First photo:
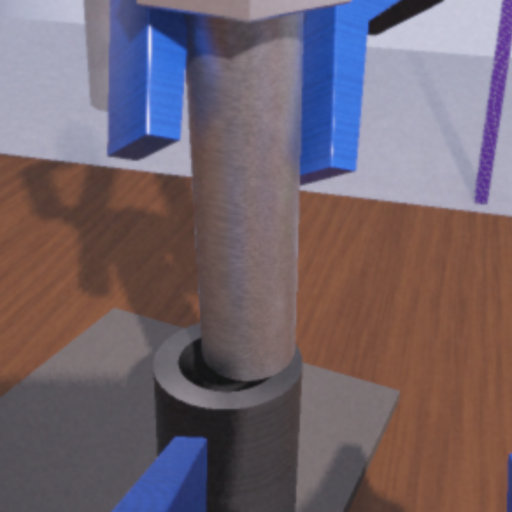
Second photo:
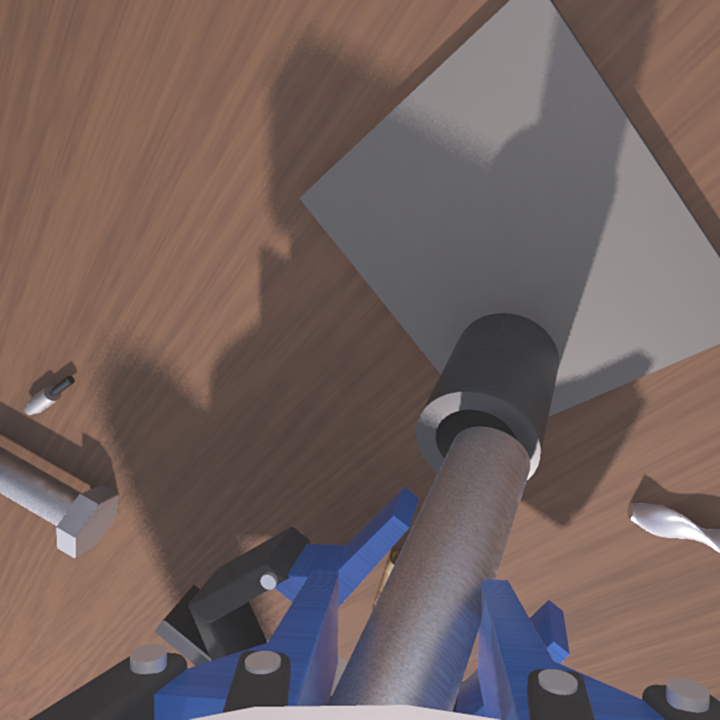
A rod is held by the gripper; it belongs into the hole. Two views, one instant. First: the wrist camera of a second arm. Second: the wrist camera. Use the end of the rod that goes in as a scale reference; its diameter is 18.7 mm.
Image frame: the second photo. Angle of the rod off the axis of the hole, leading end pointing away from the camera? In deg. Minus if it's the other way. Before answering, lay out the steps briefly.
Leading end at x=490, y=457
50 mm back along its center line: x=413, y=650
If it were straight, that would be at x=432, y=641
The difference has a component of 18.7 px away from the camera
At about 3.31 px/mm, that's 18.7 / 3.31 = 5.6 mm
Its back end leans asin(5.6 / 50) = 6° that way, so its leading end points toward the camera
So: -6

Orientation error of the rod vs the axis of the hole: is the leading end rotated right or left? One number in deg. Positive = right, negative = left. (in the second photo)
3
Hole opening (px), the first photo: x=228, y=360
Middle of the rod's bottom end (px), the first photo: x=248, y=346
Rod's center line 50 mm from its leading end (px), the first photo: x=245, y=119
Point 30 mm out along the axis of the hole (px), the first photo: x=228, y=225
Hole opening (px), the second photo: x=475, y=444
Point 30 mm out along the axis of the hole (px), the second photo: x=444, y=534
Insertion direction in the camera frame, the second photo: [0.37, -0.50, 0.79]
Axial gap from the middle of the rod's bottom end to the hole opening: 2.6 mm
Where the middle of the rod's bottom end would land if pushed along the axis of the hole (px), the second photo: x=492, y=450
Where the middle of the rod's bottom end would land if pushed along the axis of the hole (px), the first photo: x=248, y=357

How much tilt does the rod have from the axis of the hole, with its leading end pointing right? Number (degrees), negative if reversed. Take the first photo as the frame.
1

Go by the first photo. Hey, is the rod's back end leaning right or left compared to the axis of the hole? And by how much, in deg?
Left, 1 degree
